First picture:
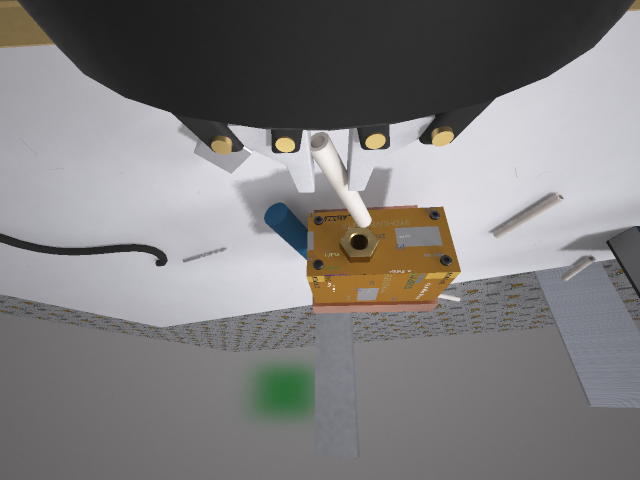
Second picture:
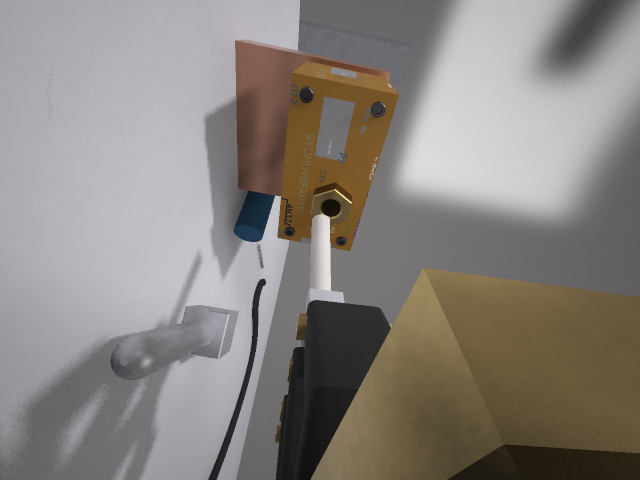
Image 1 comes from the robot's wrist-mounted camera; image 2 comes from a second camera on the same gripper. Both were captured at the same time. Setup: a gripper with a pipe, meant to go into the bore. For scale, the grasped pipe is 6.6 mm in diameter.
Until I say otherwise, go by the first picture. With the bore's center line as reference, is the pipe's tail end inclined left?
yes

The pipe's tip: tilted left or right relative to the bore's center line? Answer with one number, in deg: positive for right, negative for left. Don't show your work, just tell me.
+16

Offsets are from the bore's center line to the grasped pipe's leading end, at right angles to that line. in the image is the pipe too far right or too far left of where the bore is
too far right

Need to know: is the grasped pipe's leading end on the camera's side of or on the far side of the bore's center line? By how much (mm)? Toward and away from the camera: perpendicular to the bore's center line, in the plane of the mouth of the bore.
far side, 3.6 mm

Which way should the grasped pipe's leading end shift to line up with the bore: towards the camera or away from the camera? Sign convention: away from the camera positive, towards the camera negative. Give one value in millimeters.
-3.6

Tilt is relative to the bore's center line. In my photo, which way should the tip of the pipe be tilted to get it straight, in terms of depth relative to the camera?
Toward the camera

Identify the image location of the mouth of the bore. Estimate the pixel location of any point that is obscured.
(359, 241)

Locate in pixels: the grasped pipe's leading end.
(363, 220)

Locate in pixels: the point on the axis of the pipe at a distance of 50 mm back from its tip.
(318, 143)

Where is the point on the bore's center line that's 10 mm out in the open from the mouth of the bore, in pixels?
(360, 229)

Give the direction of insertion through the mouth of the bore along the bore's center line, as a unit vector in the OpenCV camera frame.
[0.09, 0.49, 0.87]

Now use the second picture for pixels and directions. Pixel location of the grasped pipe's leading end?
(320, 220)

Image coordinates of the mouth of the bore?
(330, 209)

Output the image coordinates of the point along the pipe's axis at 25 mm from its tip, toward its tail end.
(320, 282)

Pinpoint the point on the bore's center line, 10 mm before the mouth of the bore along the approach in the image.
(329, 223)

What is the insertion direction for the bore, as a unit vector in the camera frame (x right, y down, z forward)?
[0.08, -0.61, 0.79]

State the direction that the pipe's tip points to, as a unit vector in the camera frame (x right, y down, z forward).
[0.01, -0.83, 0.56]

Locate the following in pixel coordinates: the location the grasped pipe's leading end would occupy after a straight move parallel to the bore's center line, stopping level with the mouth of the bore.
(323, 204)

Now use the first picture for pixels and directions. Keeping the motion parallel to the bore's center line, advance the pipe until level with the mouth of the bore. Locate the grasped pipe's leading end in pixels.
(362, 234)

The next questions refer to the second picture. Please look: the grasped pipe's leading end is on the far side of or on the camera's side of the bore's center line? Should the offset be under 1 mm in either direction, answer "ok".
camera's side
